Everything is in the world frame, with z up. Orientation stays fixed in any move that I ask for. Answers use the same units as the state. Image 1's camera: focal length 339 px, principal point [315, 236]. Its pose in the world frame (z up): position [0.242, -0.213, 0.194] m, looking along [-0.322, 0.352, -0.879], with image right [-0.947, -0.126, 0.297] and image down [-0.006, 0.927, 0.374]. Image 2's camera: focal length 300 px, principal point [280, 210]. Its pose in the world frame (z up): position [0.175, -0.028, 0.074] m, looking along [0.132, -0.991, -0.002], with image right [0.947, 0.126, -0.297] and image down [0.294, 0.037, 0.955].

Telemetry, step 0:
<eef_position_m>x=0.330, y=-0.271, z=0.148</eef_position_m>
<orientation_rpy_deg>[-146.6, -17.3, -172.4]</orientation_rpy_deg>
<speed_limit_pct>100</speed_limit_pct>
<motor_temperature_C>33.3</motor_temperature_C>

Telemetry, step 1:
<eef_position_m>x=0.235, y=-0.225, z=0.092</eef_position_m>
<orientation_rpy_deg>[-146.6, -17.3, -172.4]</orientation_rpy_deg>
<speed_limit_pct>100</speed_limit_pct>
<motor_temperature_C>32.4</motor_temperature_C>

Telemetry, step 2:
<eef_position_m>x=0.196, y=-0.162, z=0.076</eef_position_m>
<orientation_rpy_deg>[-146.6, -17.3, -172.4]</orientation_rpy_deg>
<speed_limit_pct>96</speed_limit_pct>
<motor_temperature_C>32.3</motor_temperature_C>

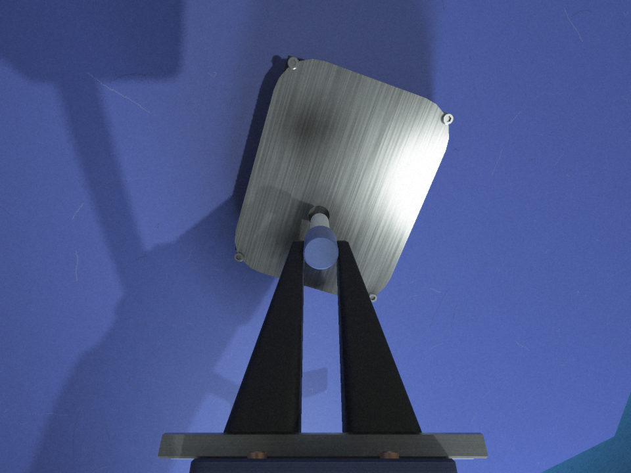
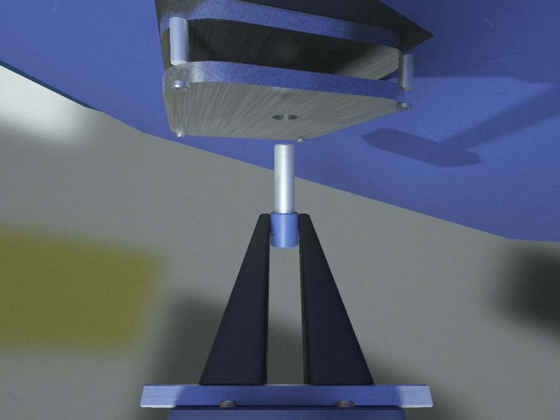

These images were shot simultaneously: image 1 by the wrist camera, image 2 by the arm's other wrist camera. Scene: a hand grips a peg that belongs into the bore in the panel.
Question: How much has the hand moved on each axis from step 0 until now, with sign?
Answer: x=-0.134, y=0.109, z=-0.072

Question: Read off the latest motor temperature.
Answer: 32.3 C
